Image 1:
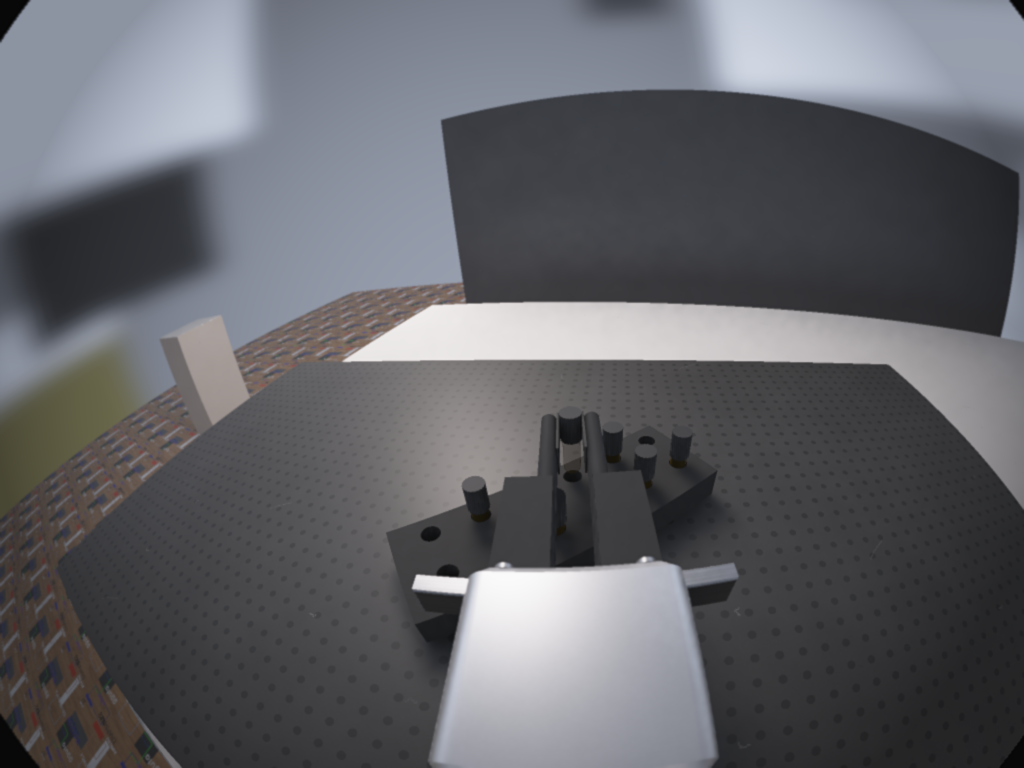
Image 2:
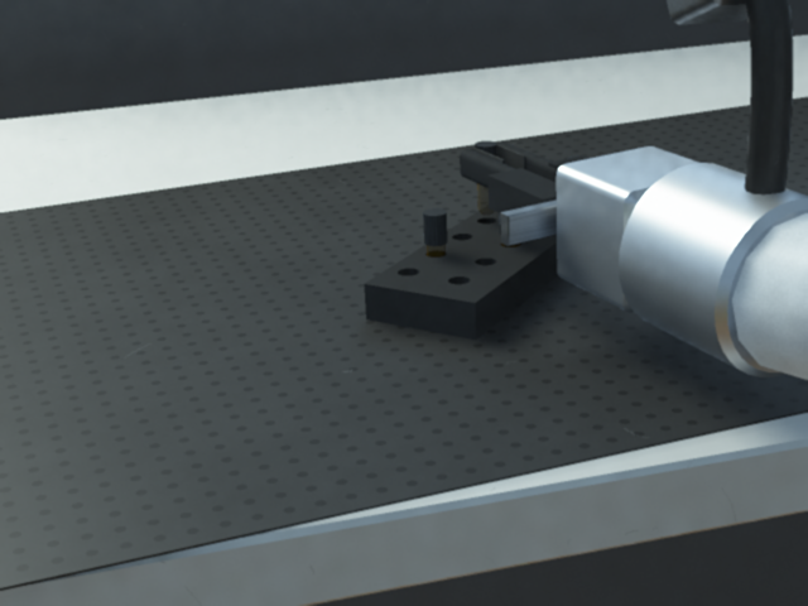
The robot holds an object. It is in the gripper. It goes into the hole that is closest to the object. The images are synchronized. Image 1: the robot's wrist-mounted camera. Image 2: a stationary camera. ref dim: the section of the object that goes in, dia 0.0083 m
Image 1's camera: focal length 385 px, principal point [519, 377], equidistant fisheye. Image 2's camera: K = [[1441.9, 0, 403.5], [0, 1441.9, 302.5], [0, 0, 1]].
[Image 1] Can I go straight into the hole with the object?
Yes. It's lined up and straight, so slide it straight in.
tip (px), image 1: [572, 471]
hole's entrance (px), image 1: [572, 476]
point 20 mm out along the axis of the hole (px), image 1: [571, 443]
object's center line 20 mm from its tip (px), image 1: [571, 438]
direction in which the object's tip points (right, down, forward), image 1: [0.10, 0.89, 0.44]
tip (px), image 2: [486, 214]
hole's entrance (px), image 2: [487, 220]
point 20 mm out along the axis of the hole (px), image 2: [486, 179]
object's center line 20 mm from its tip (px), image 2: [486, 173]
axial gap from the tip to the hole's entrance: 2.9 mm
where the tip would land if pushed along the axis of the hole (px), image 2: [487, 220]
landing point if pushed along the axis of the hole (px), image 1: [572, 476]
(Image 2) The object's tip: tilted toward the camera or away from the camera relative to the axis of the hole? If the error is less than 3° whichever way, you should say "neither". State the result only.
neither
